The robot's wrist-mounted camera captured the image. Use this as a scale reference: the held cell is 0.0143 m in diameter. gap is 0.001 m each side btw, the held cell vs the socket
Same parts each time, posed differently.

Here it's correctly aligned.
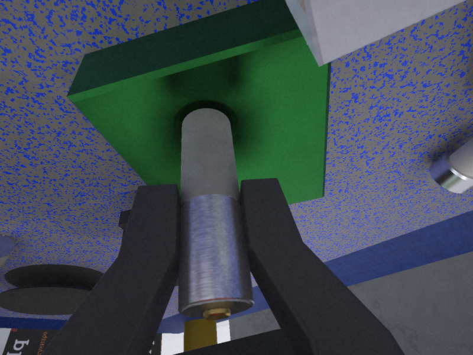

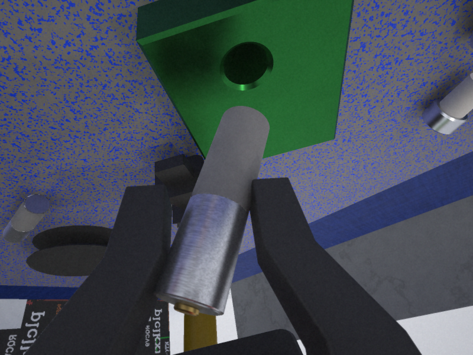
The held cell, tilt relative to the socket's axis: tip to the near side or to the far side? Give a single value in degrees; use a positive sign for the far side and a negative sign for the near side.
7

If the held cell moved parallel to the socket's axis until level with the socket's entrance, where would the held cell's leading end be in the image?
[231, 66]

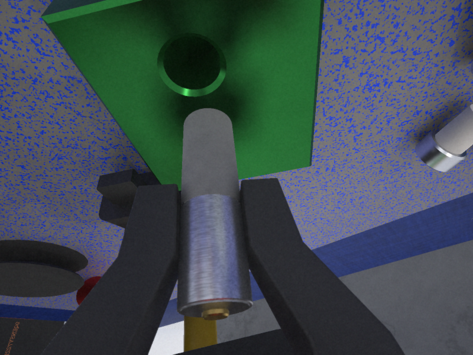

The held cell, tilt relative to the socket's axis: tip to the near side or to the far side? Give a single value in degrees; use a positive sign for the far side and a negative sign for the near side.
0

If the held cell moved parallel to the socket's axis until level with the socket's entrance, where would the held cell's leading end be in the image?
[206, 103]
